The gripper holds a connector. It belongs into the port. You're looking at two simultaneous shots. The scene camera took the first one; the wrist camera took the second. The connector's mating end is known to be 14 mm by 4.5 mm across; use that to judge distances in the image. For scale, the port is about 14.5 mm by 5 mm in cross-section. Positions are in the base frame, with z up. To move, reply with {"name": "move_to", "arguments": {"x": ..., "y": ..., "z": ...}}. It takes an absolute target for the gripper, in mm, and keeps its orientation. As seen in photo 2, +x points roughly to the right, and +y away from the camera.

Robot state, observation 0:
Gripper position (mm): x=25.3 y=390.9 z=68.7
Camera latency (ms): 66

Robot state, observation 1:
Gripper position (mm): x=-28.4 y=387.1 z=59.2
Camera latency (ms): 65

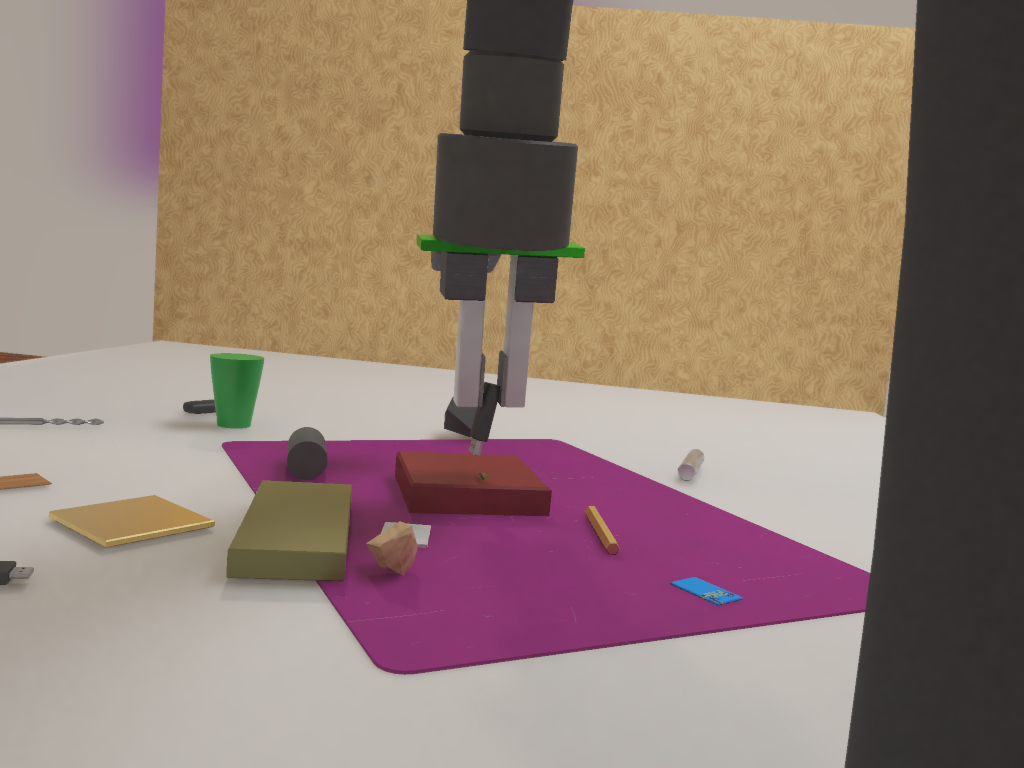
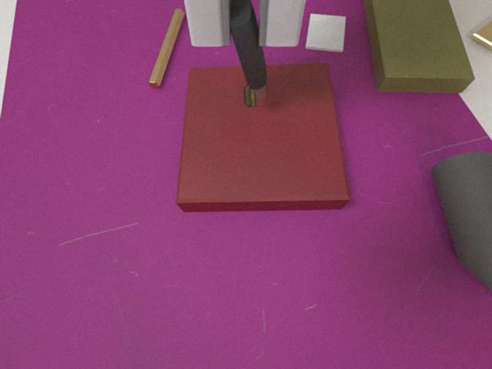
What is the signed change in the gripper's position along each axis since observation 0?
x=-53.7 y=-3.8 z=-9.5
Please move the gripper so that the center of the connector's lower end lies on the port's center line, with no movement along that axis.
{"name": "move_to", "arguments": {"x": -33.4, "y": 393.1, "z": 59.2}}
